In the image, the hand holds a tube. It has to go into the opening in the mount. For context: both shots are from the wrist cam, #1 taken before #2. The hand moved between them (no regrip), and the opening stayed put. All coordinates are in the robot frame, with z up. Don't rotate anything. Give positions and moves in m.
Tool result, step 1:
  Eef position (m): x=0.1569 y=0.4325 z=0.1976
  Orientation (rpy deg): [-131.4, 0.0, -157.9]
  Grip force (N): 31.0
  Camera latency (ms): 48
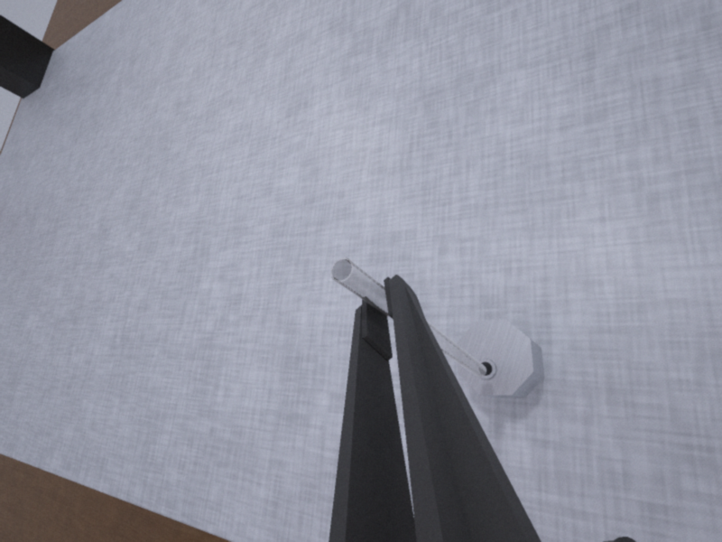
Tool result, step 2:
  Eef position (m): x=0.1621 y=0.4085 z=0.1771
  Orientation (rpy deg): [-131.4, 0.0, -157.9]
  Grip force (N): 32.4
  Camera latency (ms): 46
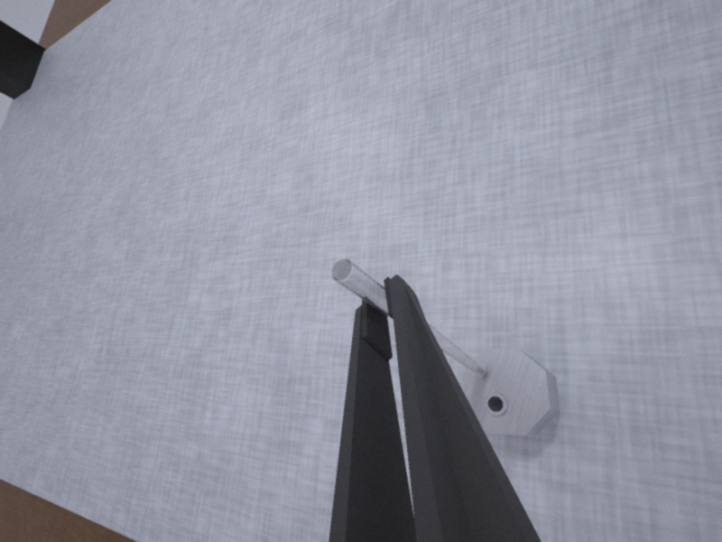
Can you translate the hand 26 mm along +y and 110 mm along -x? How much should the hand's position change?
x=-0.1100 y=0.0260 z=0.0000
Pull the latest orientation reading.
[-131.4, 0.0, -157.9]
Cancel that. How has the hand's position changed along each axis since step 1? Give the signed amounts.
x=0.0052 y=-0.0240 z=-0.0205
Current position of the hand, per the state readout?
x=0.1621 y=0.4085 z=0.1771
